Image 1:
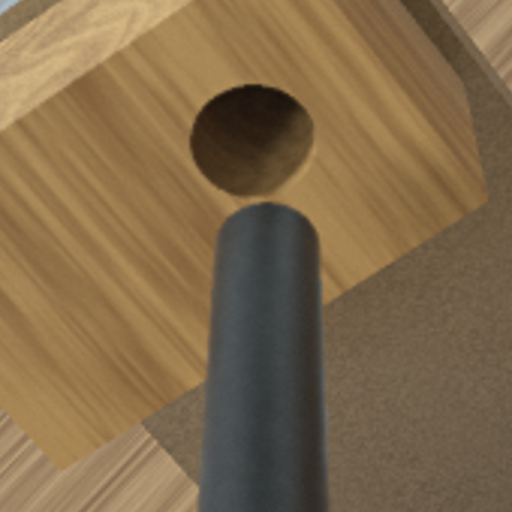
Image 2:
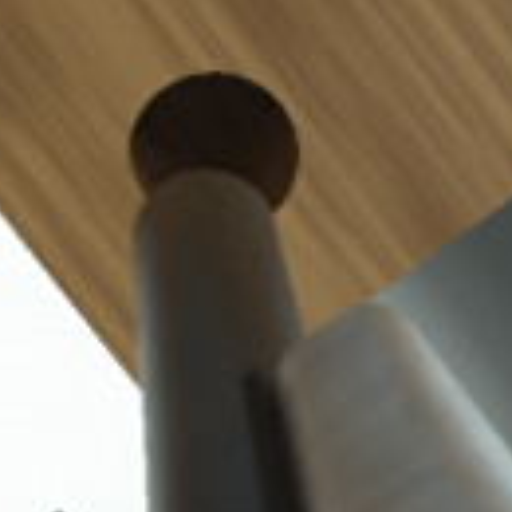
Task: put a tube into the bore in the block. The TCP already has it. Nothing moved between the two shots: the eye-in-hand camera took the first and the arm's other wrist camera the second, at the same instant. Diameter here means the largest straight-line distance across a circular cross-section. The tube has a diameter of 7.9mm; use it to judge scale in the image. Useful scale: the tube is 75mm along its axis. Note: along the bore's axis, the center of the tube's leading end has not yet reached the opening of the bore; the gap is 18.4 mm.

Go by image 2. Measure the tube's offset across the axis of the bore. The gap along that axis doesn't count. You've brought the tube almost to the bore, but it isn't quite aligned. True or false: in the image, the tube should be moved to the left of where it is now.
False
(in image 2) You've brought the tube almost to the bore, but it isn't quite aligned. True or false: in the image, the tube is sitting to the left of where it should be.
True
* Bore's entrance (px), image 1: (253, 141)
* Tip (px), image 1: (267, 249)
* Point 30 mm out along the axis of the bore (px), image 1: (249, 340)
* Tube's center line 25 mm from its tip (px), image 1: (264, 453)
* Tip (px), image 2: (204, 240)
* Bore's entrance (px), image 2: (213, 156)
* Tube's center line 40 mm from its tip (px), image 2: (246, 501)
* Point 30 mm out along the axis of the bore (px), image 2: (236, 289)
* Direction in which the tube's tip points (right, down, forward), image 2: [0.00, -0.21, 0.98]
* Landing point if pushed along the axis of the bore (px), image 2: (193, 164)
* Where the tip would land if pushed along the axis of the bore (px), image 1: (267, 136)
